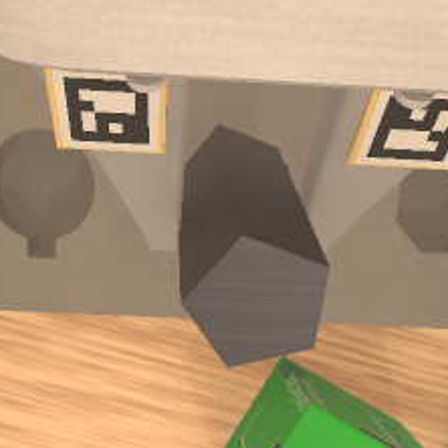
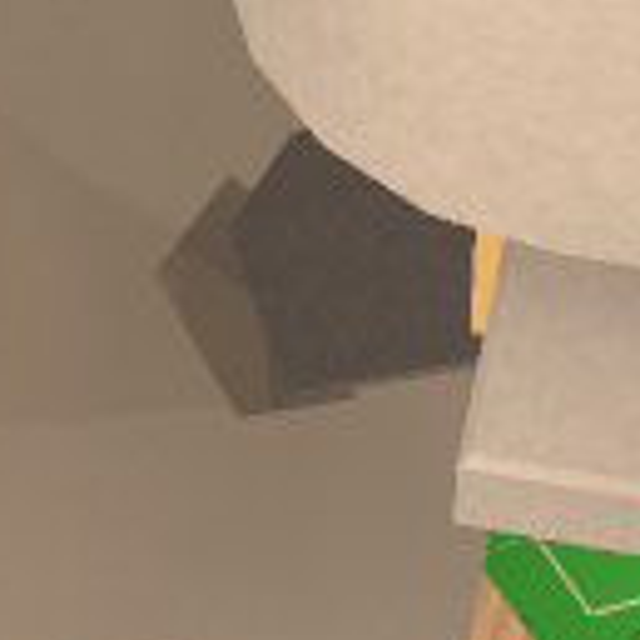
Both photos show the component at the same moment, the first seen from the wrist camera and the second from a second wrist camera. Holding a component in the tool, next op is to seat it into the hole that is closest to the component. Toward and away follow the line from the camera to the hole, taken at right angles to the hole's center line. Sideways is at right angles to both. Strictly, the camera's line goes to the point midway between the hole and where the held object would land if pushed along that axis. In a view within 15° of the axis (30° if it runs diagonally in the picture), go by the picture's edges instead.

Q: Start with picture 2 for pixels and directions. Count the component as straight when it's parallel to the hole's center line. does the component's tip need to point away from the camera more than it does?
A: yes
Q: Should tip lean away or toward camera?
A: away
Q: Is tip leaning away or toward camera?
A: toward
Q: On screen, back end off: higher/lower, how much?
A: Lower, 14°
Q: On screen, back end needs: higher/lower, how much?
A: Higher, 14°
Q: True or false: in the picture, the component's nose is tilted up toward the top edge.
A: True
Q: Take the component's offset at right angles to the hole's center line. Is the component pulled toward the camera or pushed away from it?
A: pulled
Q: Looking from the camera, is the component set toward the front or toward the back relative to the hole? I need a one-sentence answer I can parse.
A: It is set toward the front.
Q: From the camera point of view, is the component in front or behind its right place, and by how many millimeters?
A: In front, 6.5 mm
